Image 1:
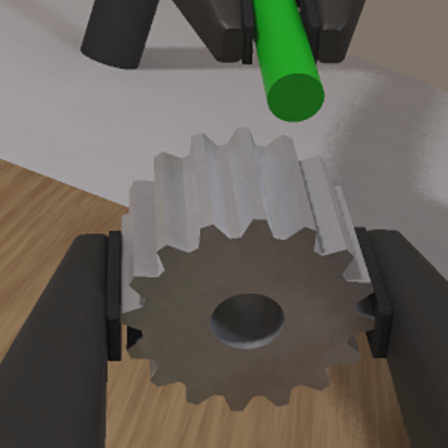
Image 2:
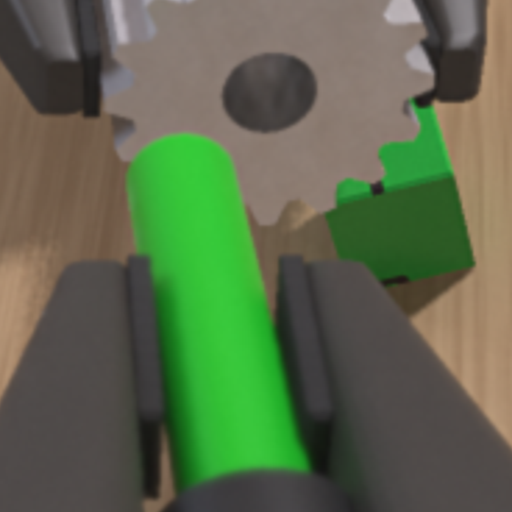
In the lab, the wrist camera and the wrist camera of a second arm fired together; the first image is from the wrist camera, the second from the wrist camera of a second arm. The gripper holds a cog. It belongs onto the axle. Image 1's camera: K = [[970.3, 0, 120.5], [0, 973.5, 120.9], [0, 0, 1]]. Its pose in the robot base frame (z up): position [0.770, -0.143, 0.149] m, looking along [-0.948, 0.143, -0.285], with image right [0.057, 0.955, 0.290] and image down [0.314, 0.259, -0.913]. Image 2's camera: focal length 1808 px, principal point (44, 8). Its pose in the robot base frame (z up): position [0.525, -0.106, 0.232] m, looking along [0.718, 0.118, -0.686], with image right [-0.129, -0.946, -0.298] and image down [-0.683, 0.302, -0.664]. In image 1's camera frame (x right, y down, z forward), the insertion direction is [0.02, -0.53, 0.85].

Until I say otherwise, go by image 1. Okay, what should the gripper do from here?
Shift the cog 12.8 mm right and 4.2 mm closer to the camera. Then guide it straight on.
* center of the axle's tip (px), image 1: (295, 98)
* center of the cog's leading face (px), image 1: (233, 222)
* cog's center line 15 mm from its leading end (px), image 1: (243, 292)
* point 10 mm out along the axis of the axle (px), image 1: (304, 131)
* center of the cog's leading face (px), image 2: (269, 93)
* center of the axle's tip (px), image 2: (180, 179)
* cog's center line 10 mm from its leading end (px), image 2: (253, 39)
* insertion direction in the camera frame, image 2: [0.05, 0.50, -0.87]
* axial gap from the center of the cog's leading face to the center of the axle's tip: 23.4 mm
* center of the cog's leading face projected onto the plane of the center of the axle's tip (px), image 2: (313, 239)
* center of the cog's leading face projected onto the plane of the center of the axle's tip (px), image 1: (221, 134)
